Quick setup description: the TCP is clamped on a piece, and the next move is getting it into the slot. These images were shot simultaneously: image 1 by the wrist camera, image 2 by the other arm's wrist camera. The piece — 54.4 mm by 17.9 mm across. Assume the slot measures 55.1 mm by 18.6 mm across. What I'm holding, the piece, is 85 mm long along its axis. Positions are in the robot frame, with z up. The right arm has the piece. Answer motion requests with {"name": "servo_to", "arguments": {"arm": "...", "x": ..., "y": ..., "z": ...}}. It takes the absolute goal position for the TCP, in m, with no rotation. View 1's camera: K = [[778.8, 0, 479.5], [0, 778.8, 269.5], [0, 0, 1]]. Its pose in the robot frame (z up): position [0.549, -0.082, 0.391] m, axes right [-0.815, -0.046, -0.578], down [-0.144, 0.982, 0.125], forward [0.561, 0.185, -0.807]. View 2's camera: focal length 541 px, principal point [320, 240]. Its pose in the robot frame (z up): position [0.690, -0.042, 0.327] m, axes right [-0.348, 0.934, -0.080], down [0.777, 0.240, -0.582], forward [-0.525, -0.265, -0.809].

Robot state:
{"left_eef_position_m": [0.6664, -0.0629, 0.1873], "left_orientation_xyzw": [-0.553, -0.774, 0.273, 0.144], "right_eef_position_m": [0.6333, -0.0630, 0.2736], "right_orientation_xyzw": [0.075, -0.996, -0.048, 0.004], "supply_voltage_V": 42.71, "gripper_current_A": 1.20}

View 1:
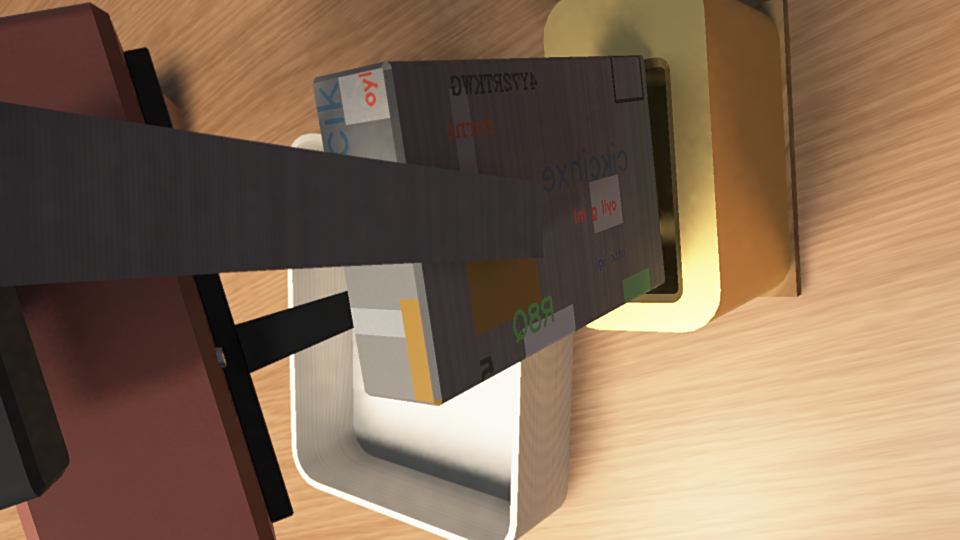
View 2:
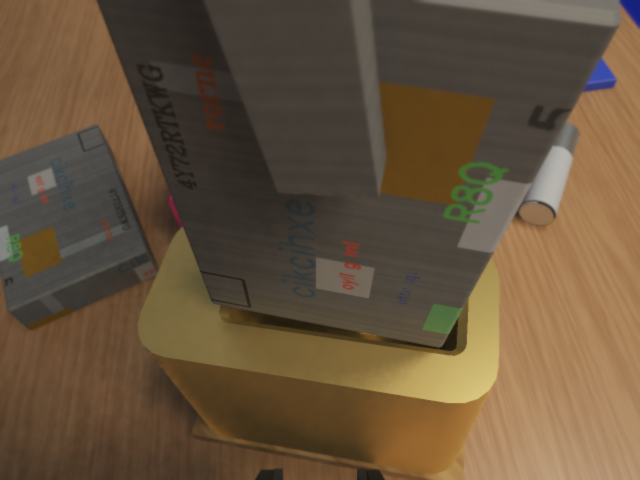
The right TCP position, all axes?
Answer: [0.6333, -0.0630, 0.2736]
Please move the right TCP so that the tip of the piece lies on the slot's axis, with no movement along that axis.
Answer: {"name": "servo_to", "arguments": {"arm": "right", "x": 0.6318, "y": -0.0605, "z": 0.2736}}
